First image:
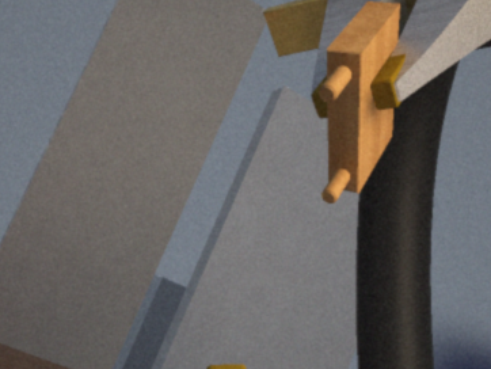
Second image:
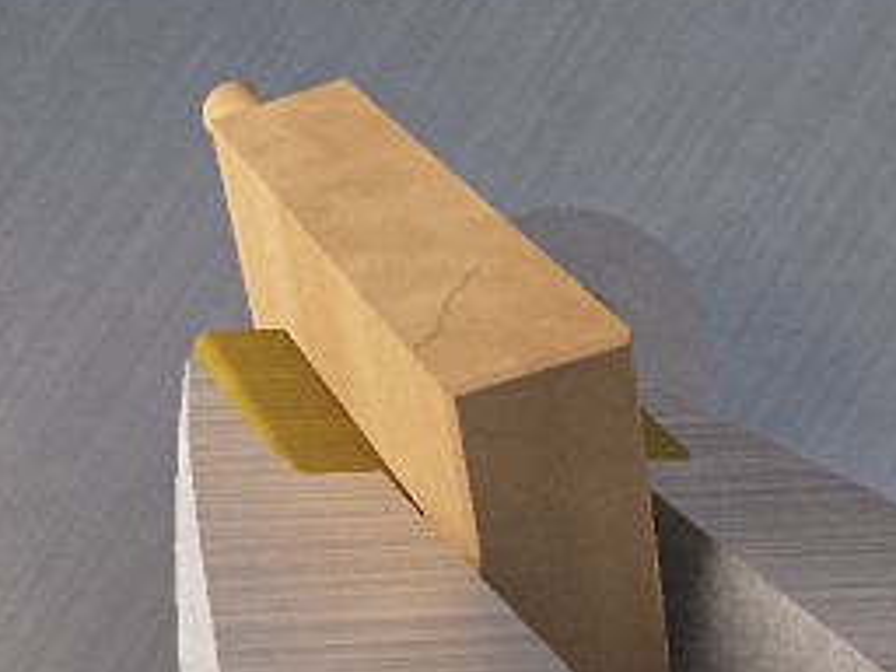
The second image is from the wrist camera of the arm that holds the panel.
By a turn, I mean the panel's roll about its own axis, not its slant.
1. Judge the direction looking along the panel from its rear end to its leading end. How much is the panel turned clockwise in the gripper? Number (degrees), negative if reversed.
-17
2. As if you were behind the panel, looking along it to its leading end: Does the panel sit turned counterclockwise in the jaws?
Yes
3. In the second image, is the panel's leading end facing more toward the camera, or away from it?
Away
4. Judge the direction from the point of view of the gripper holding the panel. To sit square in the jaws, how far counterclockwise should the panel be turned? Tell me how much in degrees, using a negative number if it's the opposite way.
-17
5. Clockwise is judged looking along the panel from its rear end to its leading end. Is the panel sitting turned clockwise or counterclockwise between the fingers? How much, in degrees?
17° counterclockwise
